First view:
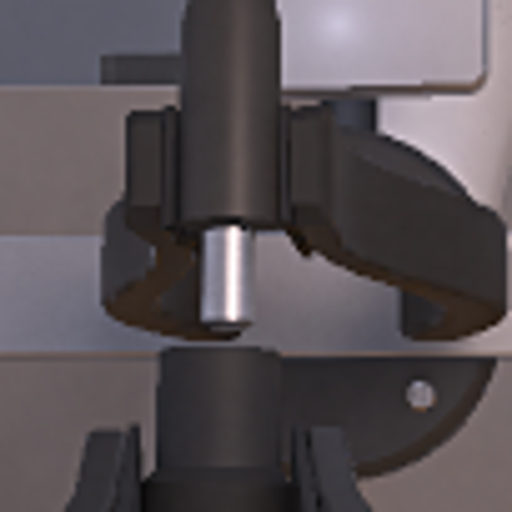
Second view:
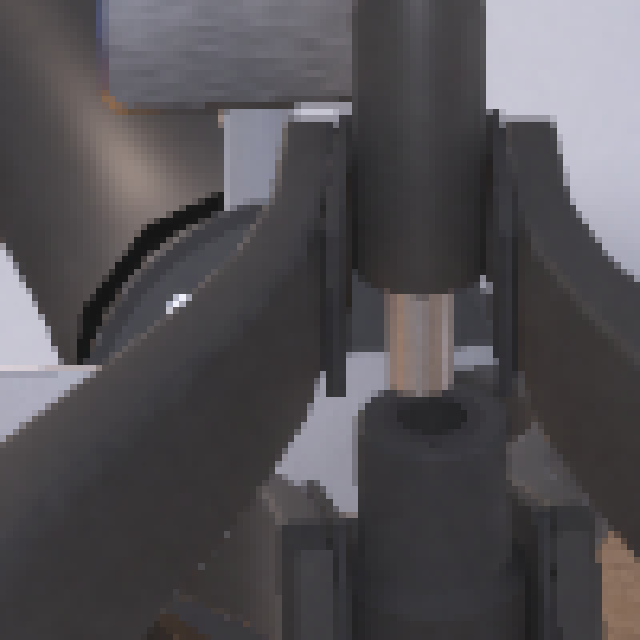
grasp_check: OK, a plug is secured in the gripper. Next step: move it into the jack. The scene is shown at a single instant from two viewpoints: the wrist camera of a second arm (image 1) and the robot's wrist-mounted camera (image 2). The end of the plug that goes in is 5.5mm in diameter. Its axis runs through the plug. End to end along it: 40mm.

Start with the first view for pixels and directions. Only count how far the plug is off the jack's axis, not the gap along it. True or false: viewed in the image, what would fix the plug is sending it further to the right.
False
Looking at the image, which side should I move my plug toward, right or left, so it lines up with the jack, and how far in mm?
Left, 0.9 mm
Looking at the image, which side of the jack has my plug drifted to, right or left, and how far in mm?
Right, 0.9 mm
